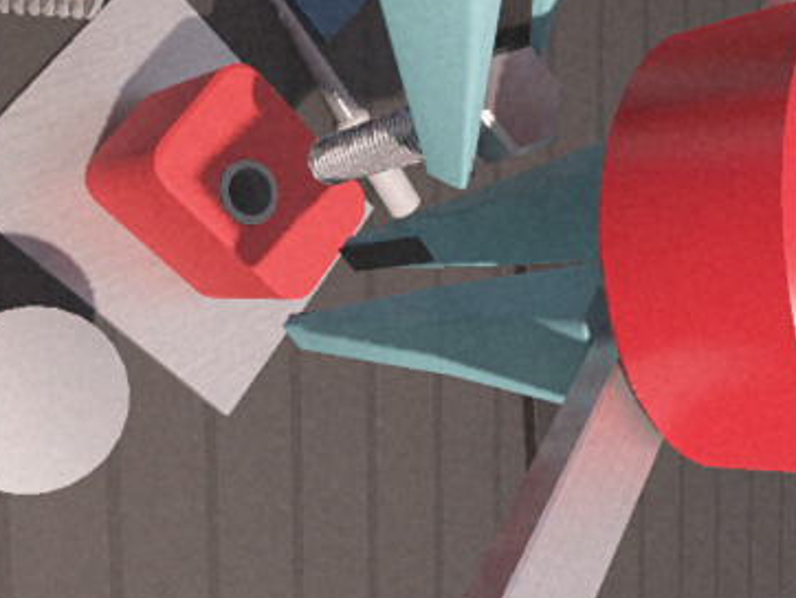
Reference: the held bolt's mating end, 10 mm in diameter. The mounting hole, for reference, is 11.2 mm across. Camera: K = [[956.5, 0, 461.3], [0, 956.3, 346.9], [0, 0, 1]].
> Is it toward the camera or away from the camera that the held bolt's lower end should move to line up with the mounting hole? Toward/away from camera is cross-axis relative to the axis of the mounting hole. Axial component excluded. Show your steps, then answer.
Leading end at (329, 161), mounting hole at (250, 191)
Gap along the axis ≈ 38.9 mm
Pushed straight in, it lands at (234, 178)
Its miss has a component of 13.2 px toward the camera
Scale that way ≈ 3.87 px/mm
Offset = 13.2 / 3.87 = 3.4 mm
So: Away

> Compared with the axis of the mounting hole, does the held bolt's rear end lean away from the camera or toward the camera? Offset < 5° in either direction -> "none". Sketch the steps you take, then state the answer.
Leading end at (329, 161)
50 mm back along its center line: (487, 109)
If it were straight, that would be at (504, 129)
The difference has a component of 13.4 px toward the camera
At about 4.55 px/mm, that's 13.4 / 4.55 = 2.9 mm
Its rear end leans asin(2.9 / 50) = 3° that way, so its leading end points away from the camera
So: none

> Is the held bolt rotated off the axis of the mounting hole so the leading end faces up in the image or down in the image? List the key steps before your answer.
Leading end at (329, 161)
50 mm back along its center line: (487, 109)
If it were straight, that would be at (504, 129)
The difference has a component of 22.8 px up in the image
At about 6.5 px/mm, that's 22.8 / 6.5 = 3.5 mm
Its rear end leans asin(3.5 / 50) = 4° that way, so its leading end points down in the image
So: Down
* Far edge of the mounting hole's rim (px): (271, 188)
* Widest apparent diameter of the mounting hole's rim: 49 px
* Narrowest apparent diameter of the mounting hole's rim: 42 px
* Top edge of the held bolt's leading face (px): (323, 137)
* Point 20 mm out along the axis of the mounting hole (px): (296, 184)
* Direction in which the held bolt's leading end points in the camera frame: [-0.60, 0.01, 0.80]
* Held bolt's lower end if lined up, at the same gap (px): (346, 177)
